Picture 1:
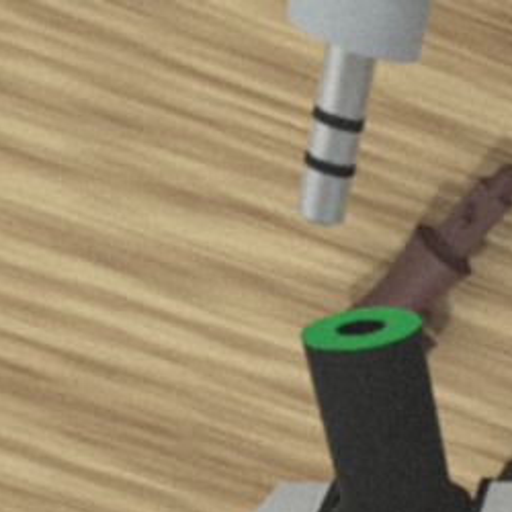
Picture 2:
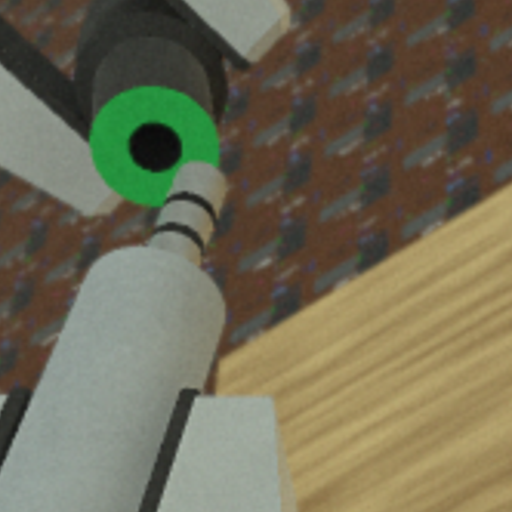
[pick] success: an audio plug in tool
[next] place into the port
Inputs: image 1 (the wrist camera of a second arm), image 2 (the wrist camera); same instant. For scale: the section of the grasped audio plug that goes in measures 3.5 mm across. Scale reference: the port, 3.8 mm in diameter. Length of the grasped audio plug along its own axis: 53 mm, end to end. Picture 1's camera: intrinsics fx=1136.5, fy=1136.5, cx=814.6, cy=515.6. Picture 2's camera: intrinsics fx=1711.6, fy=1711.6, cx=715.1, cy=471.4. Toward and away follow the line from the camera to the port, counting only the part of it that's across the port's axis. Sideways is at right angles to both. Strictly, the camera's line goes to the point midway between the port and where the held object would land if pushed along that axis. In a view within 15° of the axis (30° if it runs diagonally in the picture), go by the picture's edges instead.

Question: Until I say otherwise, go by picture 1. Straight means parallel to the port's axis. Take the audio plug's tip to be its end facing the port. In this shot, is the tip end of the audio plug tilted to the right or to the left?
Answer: It's tilted to the left.
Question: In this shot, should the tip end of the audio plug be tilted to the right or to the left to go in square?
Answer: It should be tilted to the right.
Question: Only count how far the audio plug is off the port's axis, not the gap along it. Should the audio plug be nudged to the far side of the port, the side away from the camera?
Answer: No
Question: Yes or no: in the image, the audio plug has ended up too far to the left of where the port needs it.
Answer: Yes
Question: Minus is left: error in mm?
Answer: -1 mm
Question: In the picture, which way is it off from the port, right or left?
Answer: left
